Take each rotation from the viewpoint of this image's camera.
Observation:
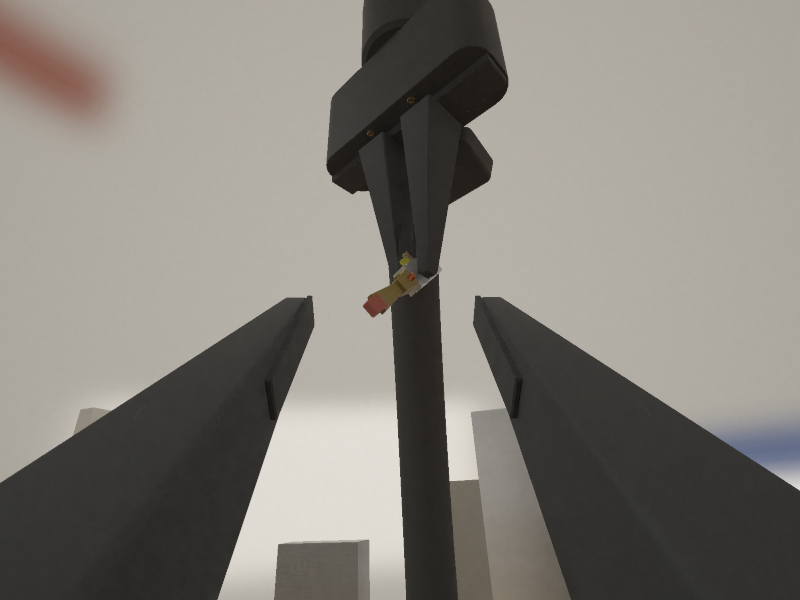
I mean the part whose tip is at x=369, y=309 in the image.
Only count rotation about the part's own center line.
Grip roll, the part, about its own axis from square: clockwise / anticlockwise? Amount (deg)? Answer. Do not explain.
15 deg anticlockwise
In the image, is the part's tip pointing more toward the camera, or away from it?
toward
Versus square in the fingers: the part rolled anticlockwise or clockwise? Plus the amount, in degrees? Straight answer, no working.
15 deg anticlockwise
